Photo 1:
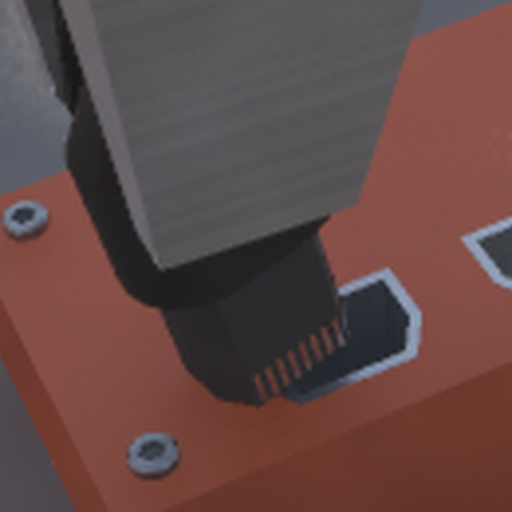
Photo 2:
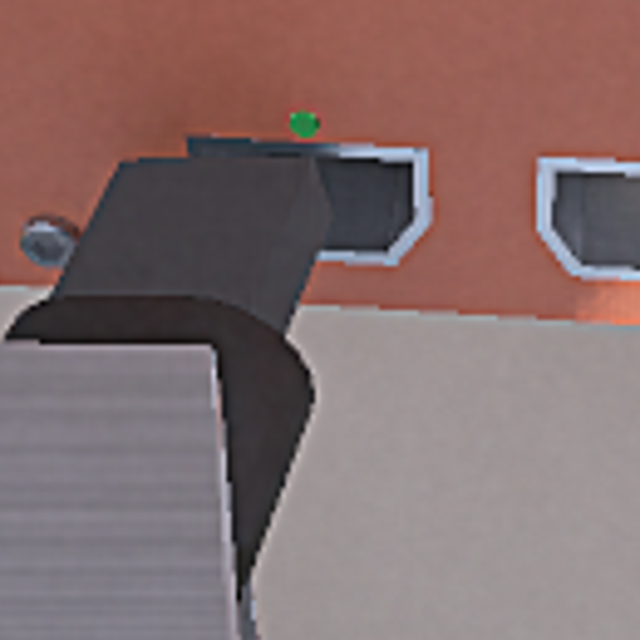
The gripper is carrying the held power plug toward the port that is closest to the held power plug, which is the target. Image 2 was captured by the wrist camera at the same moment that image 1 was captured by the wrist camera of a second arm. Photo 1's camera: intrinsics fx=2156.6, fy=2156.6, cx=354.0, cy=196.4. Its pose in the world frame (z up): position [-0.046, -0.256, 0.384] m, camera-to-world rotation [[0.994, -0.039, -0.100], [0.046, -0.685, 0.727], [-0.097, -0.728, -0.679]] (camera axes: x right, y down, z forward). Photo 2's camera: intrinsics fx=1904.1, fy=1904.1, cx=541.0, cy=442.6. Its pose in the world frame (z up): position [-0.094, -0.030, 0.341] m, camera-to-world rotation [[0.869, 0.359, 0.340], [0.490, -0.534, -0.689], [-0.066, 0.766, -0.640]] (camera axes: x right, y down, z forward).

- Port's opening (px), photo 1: (332, 340)
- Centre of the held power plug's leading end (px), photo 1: (276, 349)
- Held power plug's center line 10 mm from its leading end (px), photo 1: (248, 275)
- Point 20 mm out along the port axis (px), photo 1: (308, 178)
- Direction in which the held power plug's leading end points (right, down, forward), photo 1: [0.22, 0.69, 0.69]
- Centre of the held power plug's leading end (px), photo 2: (235, 204)
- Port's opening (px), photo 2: (312, 202)
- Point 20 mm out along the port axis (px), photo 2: (268, 414)
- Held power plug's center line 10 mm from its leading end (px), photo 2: (191, 302)
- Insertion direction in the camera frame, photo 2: [0.07, -0.77, 0.64]
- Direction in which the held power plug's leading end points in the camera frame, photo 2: [0.19, -0.74, 0.65]
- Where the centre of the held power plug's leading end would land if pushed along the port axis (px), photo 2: (238, 193)
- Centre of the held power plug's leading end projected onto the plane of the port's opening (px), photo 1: (278, 358)
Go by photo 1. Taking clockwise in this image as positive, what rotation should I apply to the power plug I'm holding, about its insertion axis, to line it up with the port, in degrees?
+11.6°
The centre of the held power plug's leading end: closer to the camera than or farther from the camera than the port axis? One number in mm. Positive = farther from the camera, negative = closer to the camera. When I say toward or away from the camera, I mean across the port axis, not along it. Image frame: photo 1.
-1.1
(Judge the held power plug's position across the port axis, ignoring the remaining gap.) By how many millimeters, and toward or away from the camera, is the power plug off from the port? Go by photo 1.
1.1 mm toward the camera.
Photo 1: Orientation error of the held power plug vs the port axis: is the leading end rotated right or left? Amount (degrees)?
Right, 7.3°
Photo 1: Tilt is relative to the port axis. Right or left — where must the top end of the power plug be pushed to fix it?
It must be pushed to the right.
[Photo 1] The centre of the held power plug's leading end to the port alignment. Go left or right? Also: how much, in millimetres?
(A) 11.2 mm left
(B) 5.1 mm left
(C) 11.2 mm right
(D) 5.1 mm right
D
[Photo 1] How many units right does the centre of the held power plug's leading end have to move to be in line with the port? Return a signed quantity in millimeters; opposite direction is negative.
+5.1
